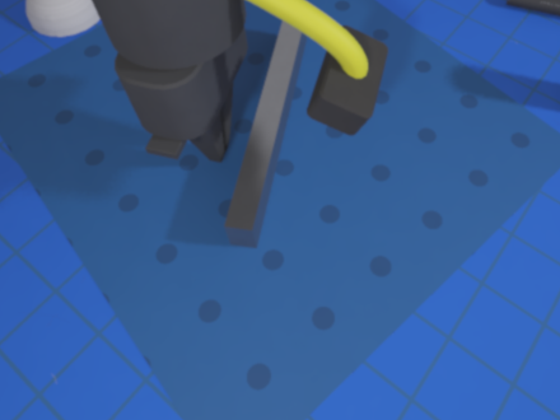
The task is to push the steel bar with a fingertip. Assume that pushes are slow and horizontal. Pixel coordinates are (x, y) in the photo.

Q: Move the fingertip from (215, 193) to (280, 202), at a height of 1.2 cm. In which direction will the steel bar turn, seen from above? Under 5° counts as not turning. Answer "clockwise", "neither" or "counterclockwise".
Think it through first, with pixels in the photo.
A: In the photo, it goes mostly right.
The center of mass is at (272, 118).
The push's line passes below the center of mass.
Pushing right, below the center of mass, turns it counterclockwise.
Answer: counterclockwise
